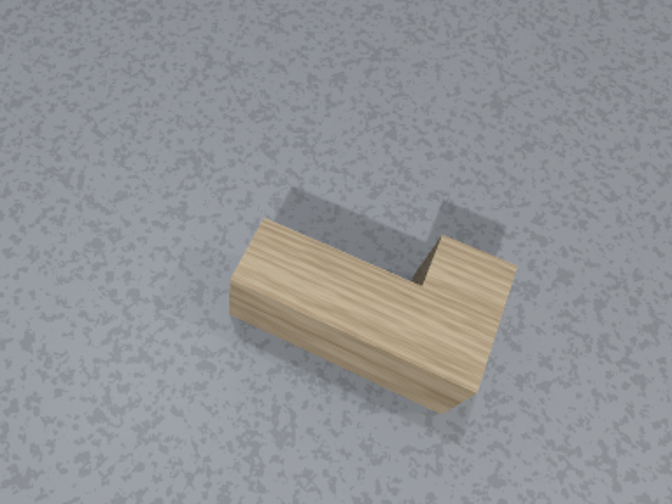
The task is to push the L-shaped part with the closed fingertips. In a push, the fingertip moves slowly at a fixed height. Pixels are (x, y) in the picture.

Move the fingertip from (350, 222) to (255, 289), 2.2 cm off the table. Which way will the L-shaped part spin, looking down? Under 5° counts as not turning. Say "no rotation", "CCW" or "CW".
CCW
